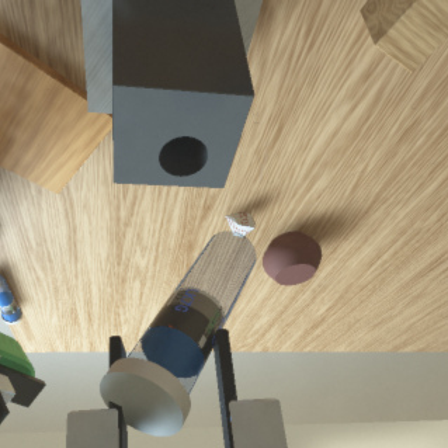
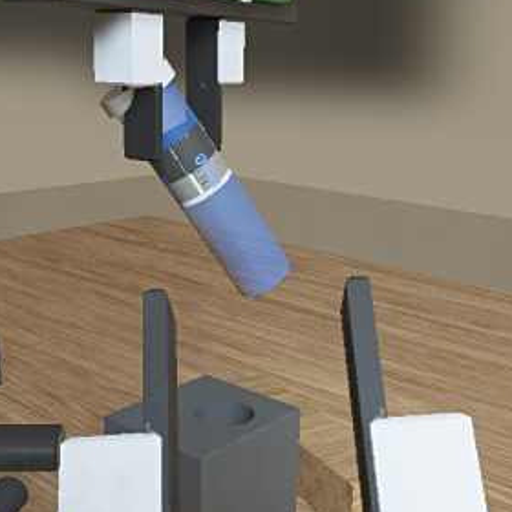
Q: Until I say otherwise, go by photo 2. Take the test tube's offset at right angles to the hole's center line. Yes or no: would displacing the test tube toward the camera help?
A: Yes
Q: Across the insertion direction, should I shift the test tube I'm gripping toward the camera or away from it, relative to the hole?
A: I should shift it toward the camera.
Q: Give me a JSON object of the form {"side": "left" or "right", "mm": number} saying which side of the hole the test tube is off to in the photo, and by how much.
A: {"side": "right", "mm": 13.4}
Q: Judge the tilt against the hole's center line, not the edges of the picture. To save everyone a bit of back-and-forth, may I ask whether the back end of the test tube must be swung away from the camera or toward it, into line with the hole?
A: Away
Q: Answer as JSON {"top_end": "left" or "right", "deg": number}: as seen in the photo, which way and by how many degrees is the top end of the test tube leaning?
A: {"top_end": "left", "deg": 33}
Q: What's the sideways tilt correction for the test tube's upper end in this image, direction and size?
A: Right, 33°
